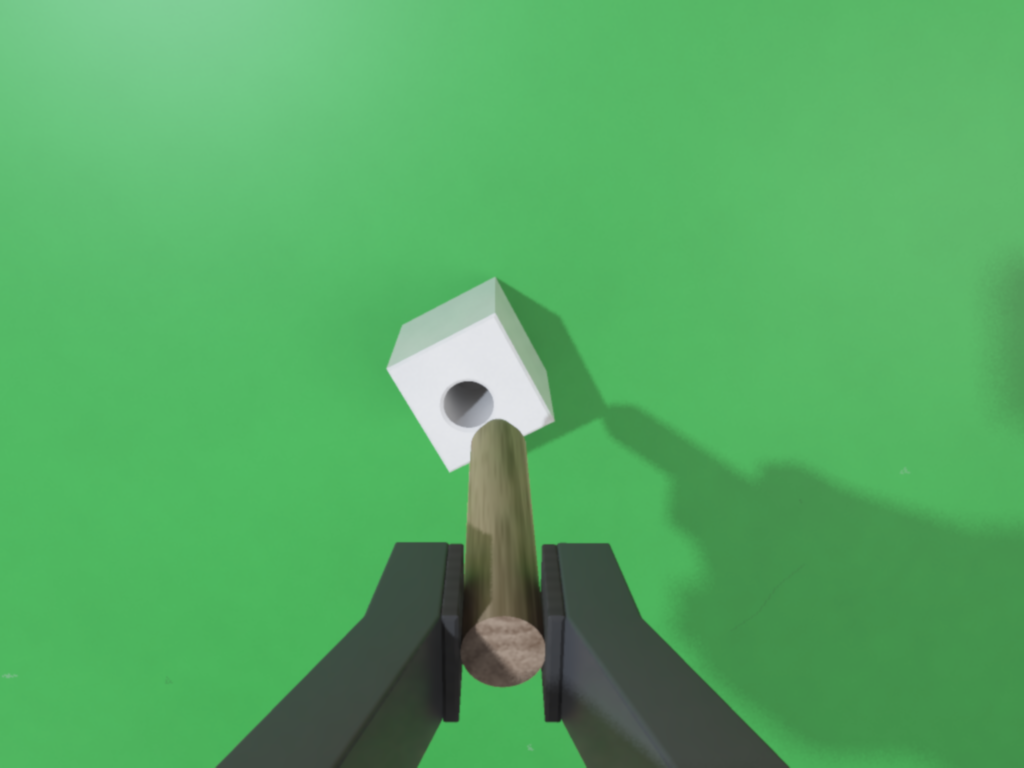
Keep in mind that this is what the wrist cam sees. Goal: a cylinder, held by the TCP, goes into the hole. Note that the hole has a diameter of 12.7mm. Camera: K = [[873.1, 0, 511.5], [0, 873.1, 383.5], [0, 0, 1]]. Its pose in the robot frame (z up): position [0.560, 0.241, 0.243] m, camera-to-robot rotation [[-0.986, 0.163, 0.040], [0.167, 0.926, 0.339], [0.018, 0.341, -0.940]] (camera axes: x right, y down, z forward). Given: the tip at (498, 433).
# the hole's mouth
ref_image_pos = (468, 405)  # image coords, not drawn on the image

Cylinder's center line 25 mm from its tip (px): (499, 486)

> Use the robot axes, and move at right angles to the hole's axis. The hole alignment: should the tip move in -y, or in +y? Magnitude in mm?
3.9 mm +y
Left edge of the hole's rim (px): (443, 404)

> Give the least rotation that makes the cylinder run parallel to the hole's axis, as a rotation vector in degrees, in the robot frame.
[0, 0, 0]

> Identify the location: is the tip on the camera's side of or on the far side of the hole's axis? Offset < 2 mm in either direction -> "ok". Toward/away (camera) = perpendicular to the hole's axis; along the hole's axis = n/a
Camera's side

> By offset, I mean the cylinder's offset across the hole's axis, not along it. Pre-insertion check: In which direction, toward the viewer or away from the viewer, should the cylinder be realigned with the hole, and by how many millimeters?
Away from the viewer, 5.5 mm
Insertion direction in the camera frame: [-0.02, -0.34, 0.94]
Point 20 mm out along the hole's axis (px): (466, 437)
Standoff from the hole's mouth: 29.9 mm
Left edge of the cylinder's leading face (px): (481, 433)
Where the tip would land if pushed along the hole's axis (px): (497, 386)
